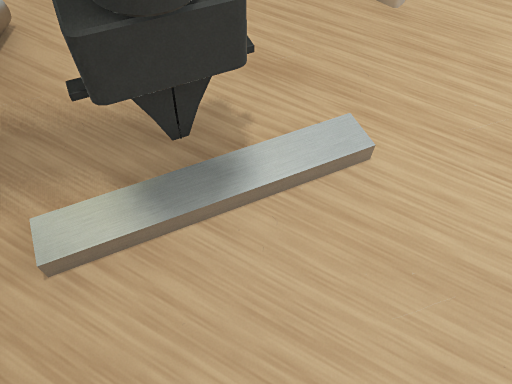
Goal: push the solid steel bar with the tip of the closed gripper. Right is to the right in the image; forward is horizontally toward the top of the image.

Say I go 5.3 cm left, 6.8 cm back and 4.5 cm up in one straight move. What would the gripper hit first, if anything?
Nothing
